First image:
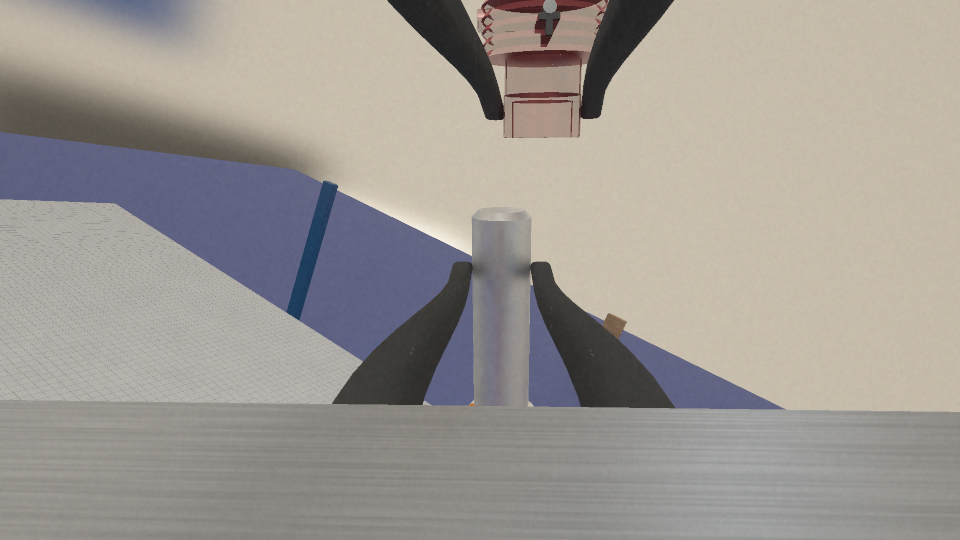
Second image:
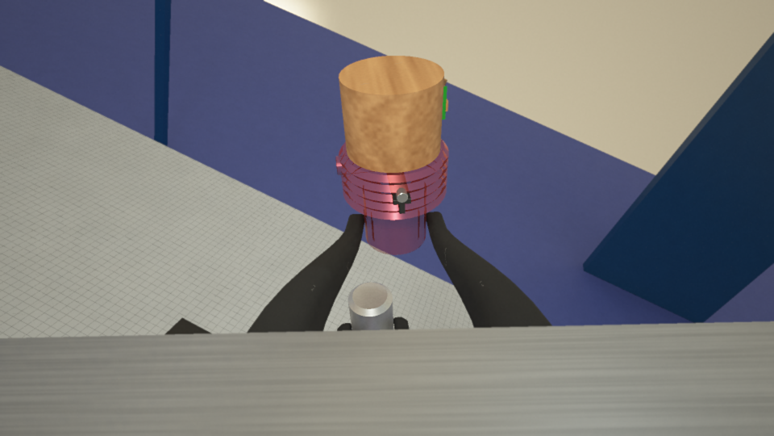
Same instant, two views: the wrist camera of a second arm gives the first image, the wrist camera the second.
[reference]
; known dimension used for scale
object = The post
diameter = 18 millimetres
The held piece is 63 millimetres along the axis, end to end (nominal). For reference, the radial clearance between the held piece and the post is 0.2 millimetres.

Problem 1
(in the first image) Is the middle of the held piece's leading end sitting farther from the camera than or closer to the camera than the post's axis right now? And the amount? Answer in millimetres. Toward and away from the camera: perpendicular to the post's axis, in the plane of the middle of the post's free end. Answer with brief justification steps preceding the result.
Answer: The first image: leading end at (541, 137), post at (501, 209)
The second image: leading end at (395, 234), post at (369, 295)
Let g be the gap along the axis, d the offset away from the first image's camera, and s the offset to the right in the first image
s ≈ 11.9 mm
In the first image it looks 22.1 mm out along the axis: 0.99 g + 0.13 d = 22.1
In the second image it looks 22.2 mm out along the axis: 0.66 g + 0.75 d - 0.01 s = 22.2
Solving: g = 20.8 mm, d = 11.4 mm
Answer: Farther, 11.4 mm
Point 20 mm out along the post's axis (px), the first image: (501, 141)
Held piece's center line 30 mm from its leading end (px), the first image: (543, 32)
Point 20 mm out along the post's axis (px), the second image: (366, 259)
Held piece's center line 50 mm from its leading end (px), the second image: (392, 115)
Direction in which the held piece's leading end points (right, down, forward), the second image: [0.04, 0.77, 0.64]
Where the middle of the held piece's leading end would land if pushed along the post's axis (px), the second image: (396, 272)
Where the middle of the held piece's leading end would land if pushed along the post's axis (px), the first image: (540, 205)
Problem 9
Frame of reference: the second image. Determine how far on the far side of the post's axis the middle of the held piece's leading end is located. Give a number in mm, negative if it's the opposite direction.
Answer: 11.9
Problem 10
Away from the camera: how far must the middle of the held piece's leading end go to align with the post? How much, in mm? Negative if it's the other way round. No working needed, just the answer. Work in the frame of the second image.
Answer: -11.9
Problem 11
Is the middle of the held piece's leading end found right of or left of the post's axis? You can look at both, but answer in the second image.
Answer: Right
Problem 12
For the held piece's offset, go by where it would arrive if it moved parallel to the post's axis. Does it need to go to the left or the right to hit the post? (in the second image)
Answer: left
